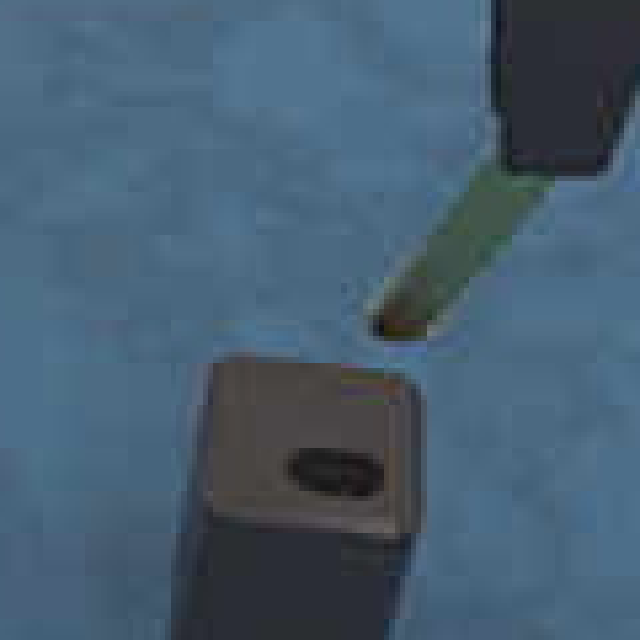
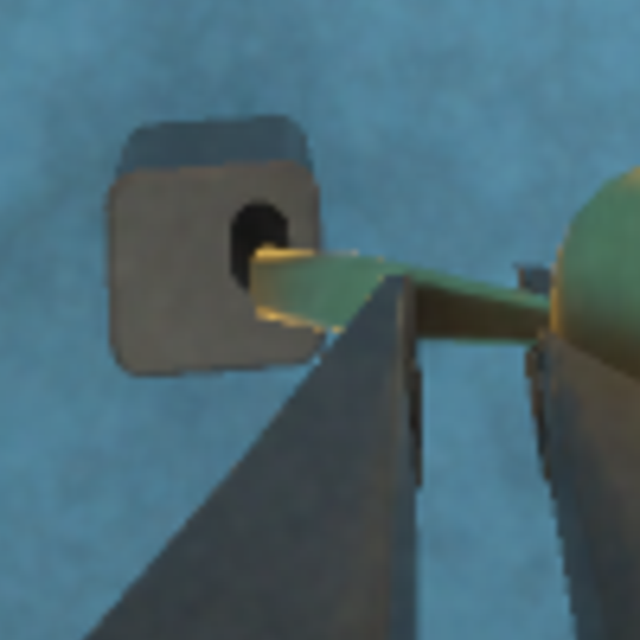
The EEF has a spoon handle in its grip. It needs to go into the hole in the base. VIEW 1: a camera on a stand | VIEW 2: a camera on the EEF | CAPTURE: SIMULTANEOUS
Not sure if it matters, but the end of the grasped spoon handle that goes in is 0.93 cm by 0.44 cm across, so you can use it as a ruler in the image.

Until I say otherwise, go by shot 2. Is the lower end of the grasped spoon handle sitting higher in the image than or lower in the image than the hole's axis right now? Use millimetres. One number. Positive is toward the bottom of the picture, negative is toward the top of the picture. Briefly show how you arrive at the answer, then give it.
Leading end at (259, 281), hole at (260, 248)
Gap along the axis ≈ 28.5 mm
Pushed straight in, it lands at (256, 231)
Its miss has a component of 16.9 px toward the top of the picture
Scale that way ≈ 6.42 px/mm
Offset = 16.9 / 6.42 = 2.6 mm
So: -2.6
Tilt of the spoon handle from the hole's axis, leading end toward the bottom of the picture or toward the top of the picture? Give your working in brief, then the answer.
Leading end at (259, 281)
50 mm back along its center line: (398, 301)
If it were straight, that would be at (266, 406)
The difference has a component of 93.3 px toward the top of the picture
At about 9.2 px/mm, that's 93.3 / 9.2 = 10.1 mm
Its rear end leans asin(10.1 / 50) = 12° that way, so its leading end points toward the bottom of the picture
So: Down
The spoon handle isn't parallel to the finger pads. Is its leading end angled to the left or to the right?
Left
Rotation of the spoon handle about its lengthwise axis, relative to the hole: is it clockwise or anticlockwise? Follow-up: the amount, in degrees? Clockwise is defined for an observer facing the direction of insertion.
Clockwise, 1°
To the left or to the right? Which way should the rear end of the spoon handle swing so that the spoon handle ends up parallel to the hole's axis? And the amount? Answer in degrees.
Left, 18°
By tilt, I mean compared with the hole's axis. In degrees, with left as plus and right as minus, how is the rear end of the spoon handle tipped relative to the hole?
-18°
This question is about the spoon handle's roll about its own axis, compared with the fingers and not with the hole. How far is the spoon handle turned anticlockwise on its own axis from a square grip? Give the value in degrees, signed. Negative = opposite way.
1
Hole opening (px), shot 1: (335, 472)
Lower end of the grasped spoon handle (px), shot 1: (389, 333)
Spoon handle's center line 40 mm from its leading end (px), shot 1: (500, 198)
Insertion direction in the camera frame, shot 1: [0.02, 0.67, 0.74]
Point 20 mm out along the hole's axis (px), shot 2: (262, 283)
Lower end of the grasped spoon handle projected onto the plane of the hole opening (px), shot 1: (354, 471)
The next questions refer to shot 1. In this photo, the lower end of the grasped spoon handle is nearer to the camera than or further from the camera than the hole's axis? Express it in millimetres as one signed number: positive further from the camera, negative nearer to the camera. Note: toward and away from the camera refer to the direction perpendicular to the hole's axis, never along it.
0.9
